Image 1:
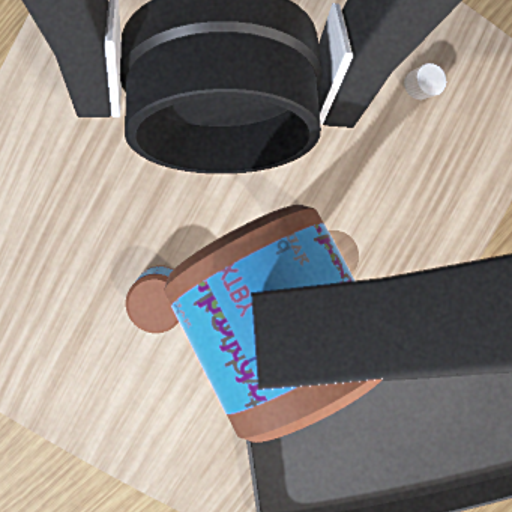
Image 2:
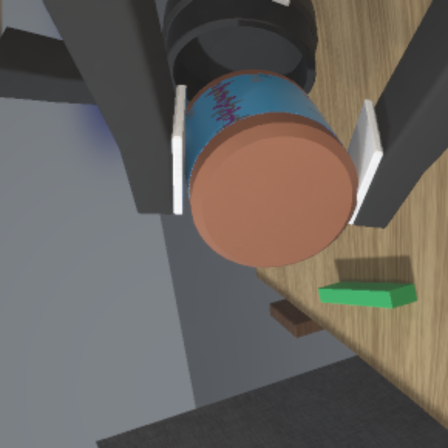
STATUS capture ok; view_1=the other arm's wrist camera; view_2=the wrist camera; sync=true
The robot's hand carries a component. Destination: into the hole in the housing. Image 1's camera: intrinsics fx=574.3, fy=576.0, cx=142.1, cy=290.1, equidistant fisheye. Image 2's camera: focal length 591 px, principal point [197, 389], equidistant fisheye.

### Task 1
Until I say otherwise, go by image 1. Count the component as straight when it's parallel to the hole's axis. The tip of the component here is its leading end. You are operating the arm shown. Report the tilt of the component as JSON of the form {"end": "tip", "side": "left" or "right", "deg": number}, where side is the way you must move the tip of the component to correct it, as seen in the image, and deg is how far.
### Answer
{"end": "tip", "side": "right", "deg": 27}
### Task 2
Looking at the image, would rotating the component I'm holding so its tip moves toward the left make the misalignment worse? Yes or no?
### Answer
Yes
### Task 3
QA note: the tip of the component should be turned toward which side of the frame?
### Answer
Right
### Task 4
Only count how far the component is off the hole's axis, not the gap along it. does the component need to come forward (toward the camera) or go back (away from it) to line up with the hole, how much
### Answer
forward, 1.7 mm
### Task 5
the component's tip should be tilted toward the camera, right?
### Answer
no
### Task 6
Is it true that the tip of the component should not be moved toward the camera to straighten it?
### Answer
Yes
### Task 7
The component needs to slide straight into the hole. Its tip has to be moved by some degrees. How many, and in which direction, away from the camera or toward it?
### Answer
5 degrees, away from the camera.
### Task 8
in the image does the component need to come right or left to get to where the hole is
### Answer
left
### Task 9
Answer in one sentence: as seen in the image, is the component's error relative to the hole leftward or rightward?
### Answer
Its error is rightward.
